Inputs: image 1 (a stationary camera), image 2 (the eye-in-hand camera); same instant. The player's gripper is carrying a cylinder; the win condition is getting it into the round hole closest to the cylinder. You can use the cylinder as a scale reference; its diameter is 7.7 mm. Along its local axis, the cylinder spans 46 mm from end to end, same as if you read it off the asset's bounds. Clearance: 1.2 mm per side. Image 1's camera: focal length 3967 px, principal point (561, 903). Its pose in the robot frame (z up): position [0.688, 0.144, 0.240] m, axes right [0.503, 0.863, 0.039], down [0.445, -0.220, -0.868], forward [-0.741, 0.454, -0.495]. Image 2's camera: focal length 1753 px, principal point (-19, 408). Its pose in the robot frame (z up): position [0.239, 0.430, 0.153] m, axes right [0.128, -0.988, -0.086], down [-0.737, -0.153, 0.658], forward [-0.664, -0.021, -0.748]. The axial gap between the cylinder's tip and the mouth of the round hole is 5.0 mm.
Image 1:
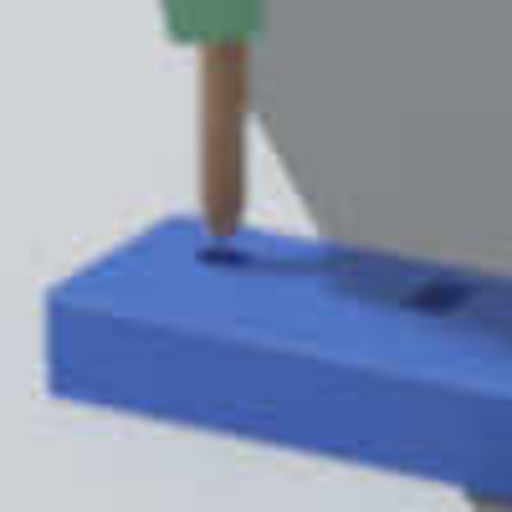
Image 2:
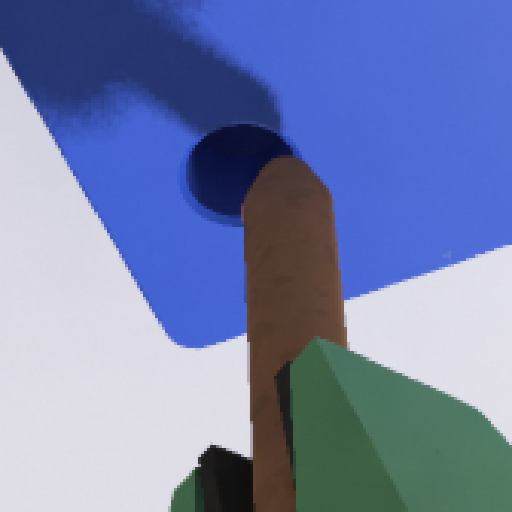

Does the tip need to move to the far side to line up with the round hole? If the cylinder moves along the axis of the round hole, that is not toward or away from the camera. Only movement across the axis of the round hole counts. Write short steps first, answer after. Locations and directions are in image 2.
Image 2: tip at (285, 177), round hole at (241, 175)
Image 1: tip at (222, 234), round hole at (229, 254)
Let g be the gap along the axis, d the offset away from image 2's camera, and s the offset to the right in image 2
s ≈ 3.9 mm
In image 2 it looks 0.4 mm out along the axis: 0.55 g + 0.83 d - 0.02 s = 0.4
In image 1 it looks 3.0 mm out along the axis: 0.94 g + 0.26 d - 0.24 s = 3.0
Solving: g = 4.9 mm, d = -2.7 mm
Final answer: Yes
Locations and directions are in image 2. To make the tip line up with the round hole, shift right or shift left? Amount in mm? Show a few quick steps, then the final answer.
Tip at (285, 177), round hole at (241, 175)
Gap along the axis ≈ 5.0 mm
Pushed straight in, it lands at (283, 146)
Its miss has a component of 44.0 px right
Scale that way ≈ 11.17 px/mm
Offset = 44.0 / 11.17 = 3.9 mm
Final answer: Left, 3.9 mm
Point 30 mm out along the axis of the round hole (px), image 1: (229, 70)
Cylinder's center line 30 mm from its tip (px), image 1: (221, 47)
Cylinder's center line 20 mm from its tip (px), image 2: (295, 318)
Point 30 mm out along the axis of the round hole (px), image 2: (250, 387)
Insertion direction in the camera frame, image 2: [0.09, -0.66, 0.75]
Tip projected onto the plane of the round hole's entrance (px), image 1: (223, 265)
